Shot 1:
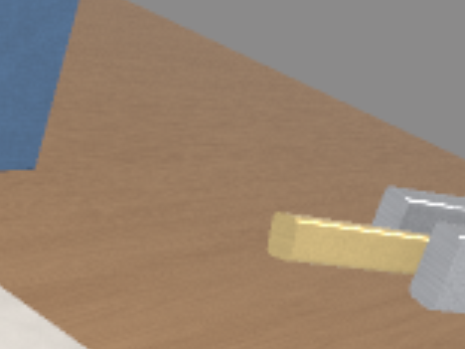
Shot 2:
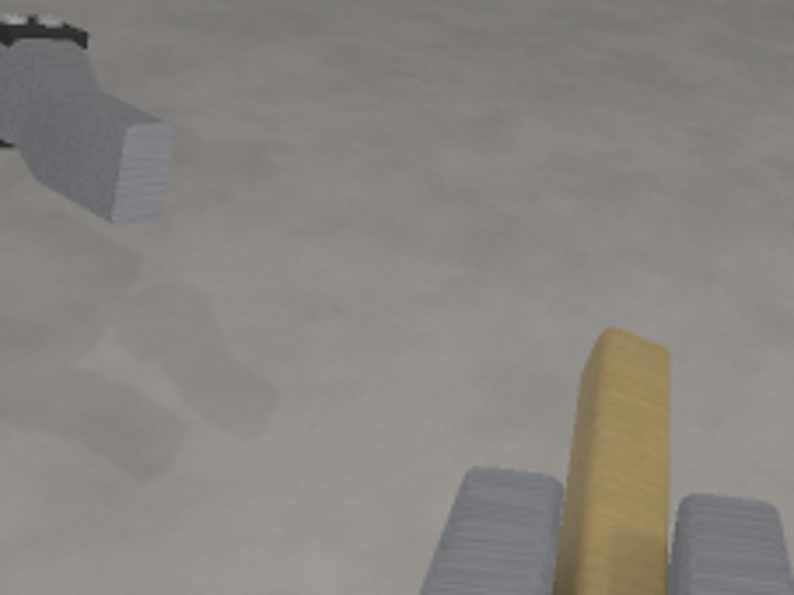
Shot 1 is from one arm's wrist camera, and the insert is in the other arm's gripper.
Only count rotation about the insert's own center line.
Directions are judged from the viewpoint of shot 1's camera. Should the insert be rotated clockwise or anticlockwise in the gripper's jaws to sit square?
Clockwise
